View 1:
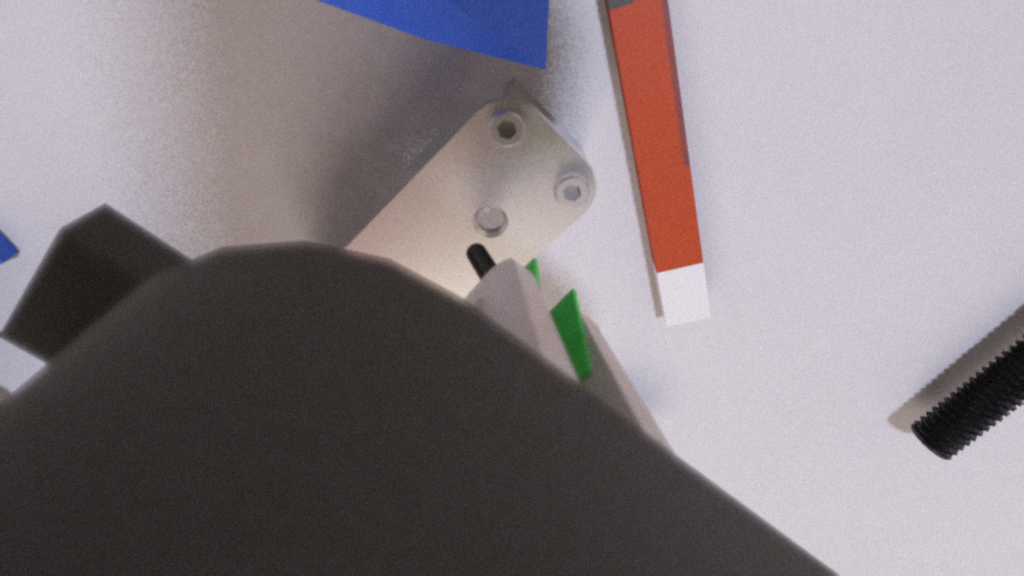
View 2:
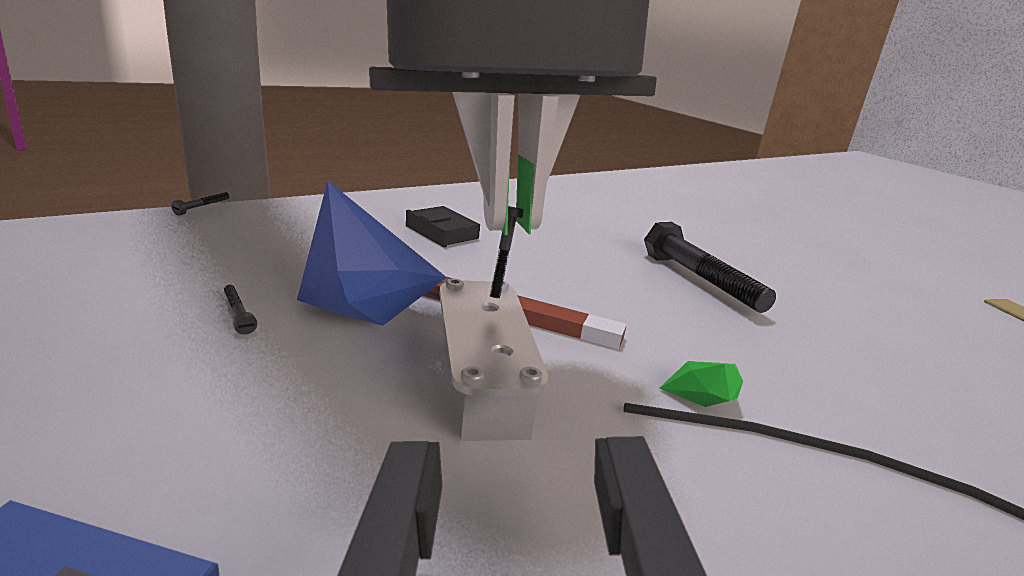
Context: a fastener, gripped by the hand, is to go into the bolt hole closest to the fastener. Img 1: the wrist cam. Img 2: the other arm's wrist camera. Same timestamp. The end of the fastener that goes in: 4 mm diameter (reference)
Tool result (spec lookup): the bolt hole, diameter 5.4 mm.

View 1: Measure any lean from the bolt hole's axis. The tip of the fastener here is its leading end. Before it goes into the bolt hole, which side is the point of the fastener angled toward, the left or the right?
It's angled toward the left.
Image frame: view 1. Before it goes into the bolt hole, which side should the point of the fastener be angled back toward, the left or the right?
It should be angled back toward the right.
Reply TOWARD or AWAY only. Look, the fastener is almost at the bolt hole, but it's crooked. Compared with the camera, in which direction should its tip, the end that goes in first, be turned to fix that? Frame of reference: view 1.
TOWARD
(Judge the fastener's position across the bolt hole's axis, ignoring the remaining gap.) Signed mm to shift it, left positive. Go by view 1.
-2.1 mm
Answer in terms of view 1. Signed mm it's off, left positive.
2.1 mm
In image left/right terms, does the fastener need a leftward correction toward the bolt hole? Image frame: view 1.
No
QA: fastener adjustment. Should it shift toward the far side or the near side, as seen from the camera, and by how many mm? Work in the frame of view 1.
Near side, 3.7 mm
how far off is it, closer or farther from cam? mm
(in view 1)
farther, 3.7 mm
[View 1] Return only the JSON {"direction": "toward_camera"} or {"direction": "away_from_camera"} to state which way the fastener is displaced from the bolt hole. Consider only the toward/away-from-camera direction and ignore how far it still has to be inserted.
{"direction": "away_from_camera"}
